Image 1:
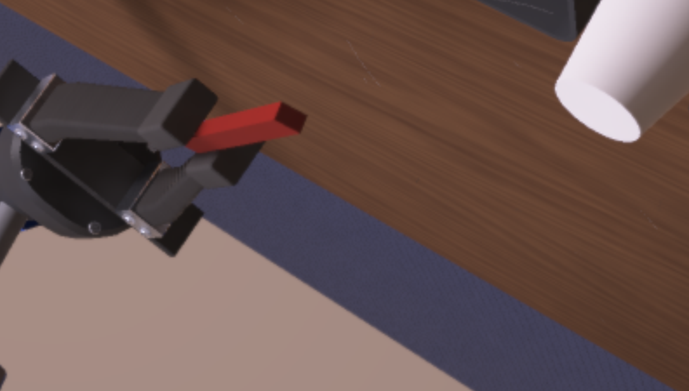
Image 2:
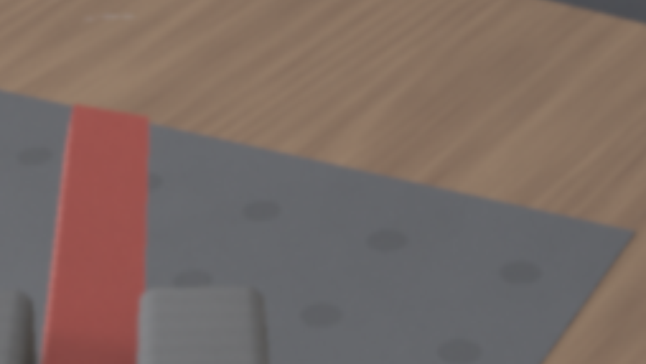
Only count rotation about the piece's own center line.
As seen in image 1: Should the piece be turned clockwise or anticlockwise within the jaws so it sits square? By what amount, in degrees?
12 deg clockwise
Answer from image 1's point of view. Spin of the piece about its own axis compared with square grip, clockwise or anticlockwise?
Anticlockwise
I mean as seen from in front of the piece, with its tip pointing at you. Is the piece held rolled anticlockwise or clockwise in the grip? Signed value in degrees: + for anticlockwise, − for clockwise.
12
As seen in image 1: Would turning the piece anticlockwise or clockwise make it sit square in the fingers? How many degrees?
12 deg clockwise
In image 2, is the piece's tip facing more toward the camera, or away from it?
Away
